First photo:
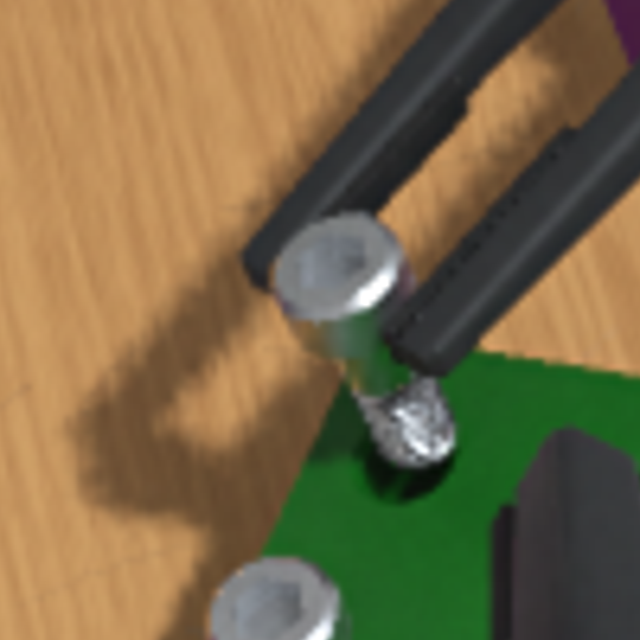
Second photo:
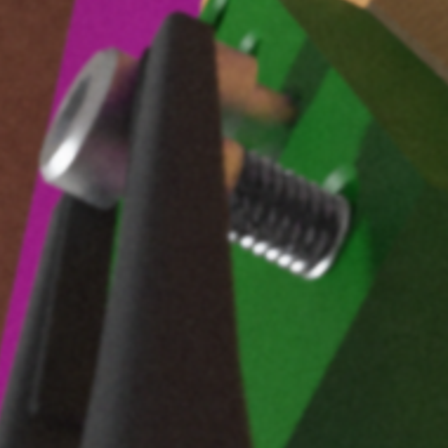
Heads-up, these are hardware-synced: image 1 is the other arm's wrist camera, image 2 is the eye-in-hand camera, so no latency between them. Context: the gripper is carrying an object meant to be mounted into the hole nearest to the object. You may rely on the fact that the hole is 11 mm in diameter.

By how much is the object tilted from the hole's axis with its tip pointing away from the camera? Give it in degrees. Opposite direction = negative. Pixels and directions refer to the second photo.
1.8

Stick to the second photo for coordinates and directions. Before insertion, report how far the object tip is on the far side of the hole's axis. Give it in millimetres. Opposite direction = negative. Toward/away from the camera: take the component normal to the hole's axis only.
-3.0

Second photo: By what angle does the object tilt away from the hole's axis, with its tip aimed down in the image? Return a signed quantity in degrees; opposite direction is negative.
3.9

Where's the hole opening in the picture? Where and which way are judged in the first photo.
(403, 459)

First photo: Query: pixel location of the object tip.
(419, 436)

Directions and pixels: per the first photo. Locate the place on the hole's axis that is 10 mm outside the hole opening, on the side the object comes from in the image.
(382, 410)

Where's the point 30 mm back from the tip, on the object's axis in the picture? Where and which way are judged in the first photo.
(338, 274)

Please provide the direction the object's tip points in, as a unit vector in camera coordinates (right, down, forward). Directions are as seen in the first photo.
[0.28, 0.50, 0.82]

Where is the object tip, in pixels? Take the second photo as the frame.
(326, 239)

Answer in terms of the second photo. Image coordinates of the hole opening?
(328, 220)

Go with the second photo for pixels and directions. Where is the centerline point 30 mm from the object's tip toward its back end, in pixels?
(89, 118)

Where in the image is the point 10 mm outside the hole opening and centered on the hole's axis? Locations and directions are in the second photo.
(250, 187)

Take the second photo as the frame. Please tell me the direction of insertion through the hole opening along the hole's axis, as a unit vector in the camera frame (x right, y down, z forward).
[0.88, 0.41, 0.23]

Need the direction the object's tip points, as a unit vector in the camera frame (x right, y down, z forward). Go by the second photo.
[0.85, 0.47, 0.25]

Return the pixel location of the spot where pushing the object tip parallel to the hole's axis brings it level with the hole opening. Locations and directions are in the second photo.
(330, 240)

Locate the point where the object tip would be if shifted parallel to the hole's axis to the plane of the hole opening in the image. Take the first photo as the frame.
(420, 438)

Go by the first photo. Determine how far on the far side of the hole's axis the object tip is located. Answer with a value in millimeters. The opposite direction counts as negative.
1.9

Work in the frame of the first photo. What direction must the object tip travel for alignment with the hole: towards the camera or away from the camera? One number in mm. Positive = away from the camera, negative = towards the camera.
-1.9
